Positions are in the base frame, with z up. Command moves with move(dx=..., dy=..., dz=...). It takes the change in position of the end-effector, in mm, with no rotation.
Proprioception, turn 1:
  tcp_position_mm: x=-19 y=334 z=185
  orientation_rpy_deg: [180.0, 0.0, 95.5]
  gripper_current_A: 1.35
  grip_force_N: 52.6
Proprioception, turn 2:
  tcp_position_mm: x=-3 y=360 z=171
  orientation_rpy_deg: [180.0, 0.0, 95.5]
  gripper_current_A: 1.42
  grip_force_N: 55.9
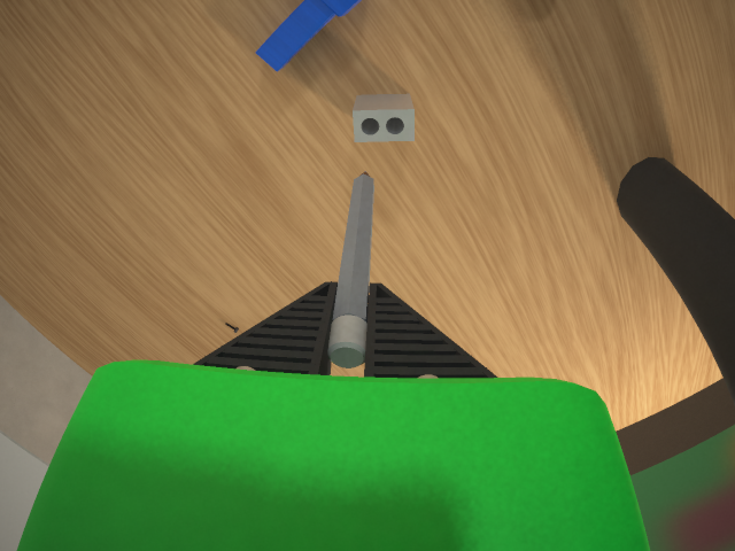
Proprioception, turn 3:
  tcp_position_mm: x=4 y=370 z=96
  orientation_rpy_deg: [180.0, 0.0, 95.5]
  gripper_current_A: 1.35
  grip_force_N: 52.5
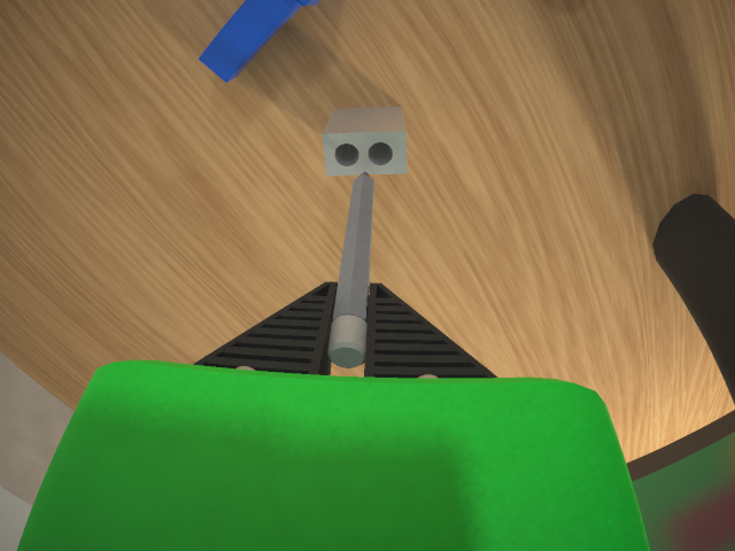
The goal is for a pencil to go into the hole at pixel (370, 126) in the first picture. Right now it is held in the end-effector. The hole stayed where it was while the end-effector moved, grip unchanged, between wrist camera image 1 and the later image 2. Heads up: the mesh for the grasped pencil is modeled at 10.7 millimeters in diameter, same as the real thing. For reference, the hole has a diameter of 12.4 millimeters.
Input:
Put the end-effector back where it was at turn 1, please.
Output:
move(dx=-23, dy=-36, dz=89)
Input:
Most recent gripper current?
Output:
1.35 A
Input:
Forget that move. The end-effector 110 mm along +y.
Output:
move(dx=0, dy=110, dz=0)
